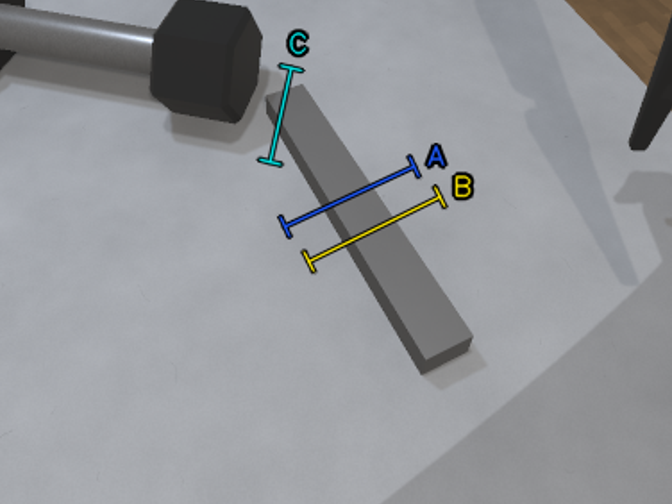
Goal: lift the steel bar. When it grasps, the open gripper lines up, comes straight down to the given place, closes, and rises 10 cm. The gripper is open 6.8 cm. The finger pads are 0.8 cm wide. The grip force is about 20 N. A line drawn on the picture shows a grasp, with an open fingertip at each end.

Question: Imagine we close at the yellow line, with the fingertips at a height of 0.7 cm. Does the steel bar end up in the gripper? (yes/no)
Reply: yes
